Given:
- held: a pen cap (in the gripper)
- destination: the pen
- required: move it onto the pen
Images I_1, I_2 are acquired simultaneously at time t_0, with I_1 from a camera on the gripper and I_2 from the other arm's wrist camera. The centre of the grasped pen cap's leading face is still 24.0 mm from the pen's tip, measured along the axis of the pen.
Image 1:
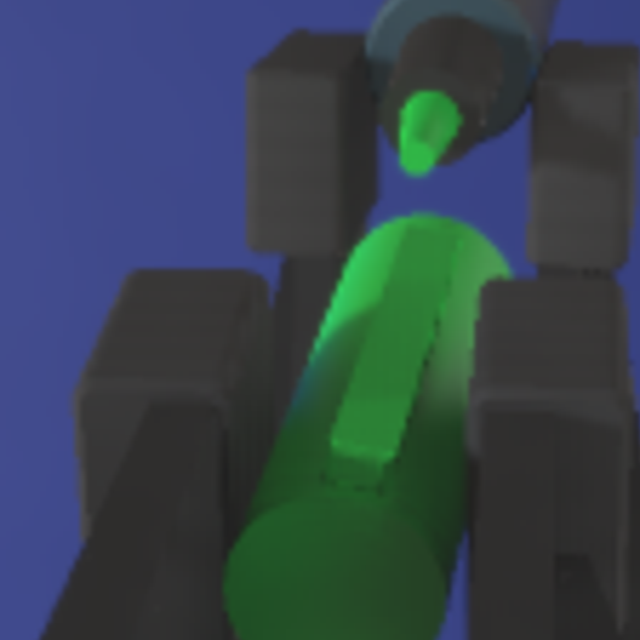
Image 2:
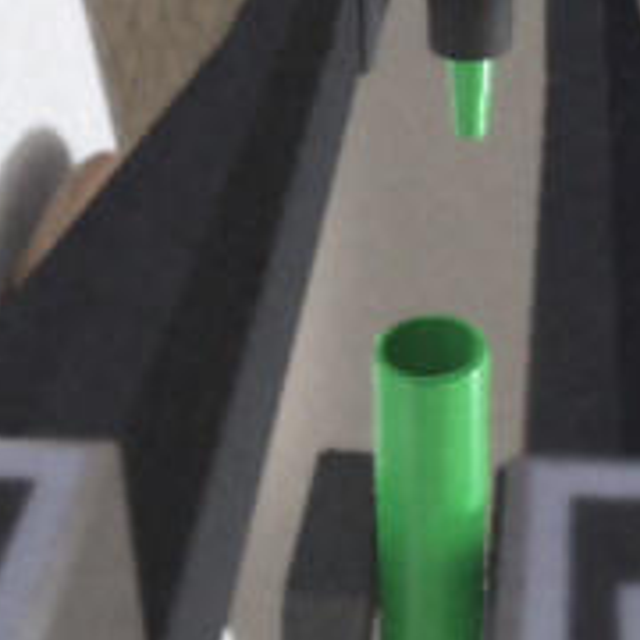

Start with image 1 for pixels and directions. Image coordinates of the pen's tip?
x=416, y=158
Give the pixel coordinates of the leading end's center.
x=429, y=293
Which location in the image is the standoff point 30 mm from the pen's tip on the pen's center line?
x=359, y=310
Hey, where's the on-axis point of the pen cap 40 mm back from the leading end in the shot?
x=337, y=588
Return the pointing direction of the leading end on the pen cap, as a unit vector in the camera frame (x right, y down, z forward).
[0.06, -0.39, 0.92]
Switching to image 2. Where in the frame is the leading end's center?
x=430, y=346
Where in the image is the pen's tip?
x=469, y=132
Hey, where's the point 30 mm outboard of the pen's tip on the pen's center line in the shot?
x=468, y=390
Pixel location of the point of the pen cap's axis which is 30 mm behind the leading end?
x=431, y=583
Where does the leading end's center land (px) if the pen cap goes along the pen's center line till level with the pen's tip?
x=429, y=137
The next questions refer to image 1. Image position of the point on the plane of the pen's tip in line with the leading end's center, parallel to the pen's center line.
x=466, y=174
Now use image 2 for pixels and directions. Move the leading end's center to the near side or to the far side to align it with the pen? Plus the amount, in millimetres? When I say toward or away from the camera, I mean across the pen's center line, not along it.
Far side, 0.8 mm
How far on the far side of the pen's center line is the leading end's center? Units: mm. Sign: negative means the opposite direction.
-0.8
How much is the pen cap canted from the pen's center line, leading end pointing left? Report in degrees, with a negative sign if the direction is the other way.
0.0
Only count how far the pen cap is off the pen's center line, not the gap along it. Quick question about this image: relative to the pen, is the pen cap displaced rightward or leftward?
It's displaced leftward.
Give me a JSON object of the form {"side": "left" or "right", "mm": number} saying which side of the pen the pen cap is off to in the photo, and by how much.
{"side": "left", "mm": 3.9}
